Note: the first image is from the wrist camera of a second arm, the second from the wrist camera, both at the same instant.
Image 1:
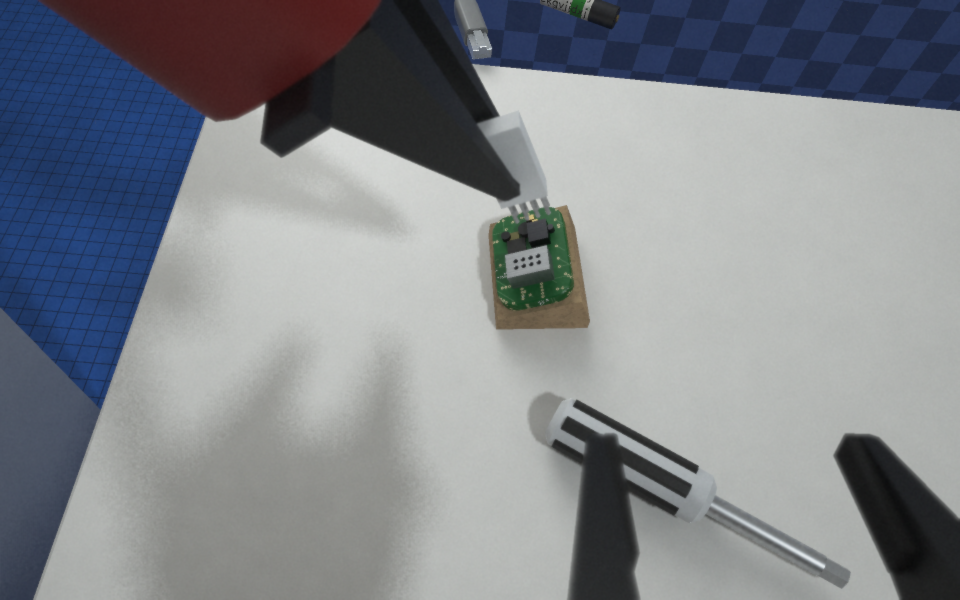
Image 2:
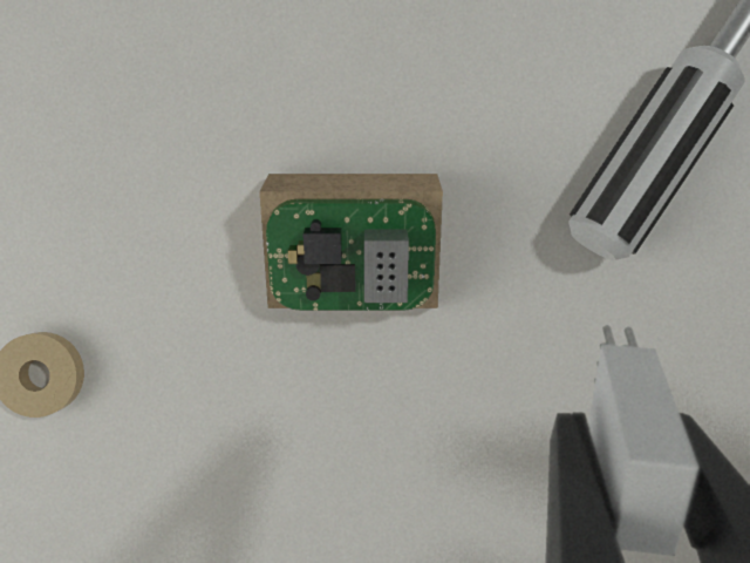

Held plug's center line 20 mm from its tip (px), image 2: (631, 429)
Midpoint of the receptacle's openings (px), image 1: (527, 261)
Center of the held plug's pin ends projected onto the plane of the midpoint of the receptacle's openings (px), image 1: (582, 326)

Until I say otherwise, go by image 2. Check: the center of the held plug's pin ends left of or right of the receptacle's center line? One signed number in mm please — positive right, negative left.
42

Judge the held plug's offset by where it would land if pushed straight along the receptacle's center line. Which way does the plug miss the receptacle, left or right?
right
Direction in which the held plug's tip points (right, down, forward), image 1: [0.36, 0.60, 0.72]
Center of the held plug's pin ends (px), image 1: (532, 213)
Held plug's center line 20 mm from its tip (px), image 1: (512, 168)
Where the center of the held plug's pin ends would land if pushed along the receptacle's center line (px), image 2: (521, 206)
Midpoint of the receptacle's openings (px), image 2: (386, 272)

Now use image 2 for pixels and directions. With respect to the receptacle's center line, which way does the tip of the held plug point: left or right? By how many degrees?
9.6° right

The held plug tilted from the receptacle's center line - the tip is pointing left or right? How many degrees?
9.6° right
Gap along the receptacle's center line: 81 mm
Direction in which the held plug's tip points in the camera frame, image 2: [0.16, -0.44, 0.88]
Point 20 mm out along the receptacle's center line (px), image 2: (387, 302)
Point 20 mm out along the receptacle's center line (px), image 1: (514, 237)
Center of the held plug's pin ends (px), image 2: (612, 355)

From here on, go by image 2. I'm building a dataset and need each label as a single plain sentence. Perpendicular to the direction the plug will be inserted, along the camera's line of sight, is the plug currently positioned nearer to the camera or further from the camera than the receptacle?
It is positioned nearer to the camera.

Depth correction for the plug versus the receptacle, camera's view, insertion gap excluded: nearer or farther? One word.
farther
